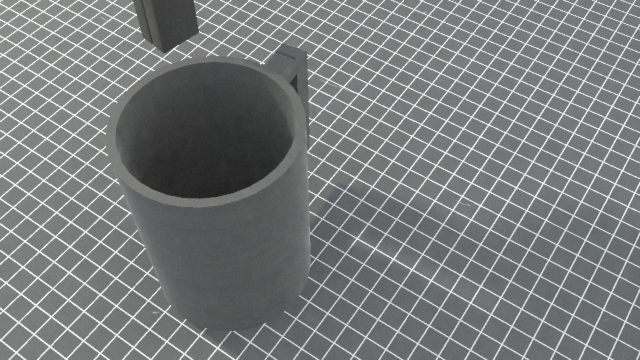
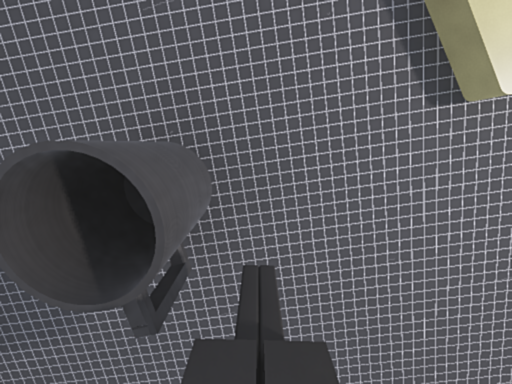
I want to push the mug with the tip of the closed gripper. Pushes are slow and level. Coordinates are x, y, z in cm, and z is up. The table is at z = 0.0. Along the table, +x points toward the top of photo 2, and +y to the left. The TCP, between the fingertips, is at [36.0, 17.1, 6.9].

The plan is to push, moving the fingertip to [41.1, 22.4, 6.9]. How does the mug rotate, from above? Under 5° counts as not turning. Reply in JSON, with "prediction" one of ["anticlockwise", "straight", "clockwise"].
{"prediction": "anticlockwise"}

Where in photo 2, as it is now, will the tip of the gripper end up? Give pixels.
[152, 187]

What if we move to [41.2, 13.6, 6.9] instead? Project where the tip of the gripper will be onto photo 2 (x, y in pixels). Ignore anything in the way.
[330, 185]

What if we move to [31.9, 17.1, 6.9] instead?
[258, 344]
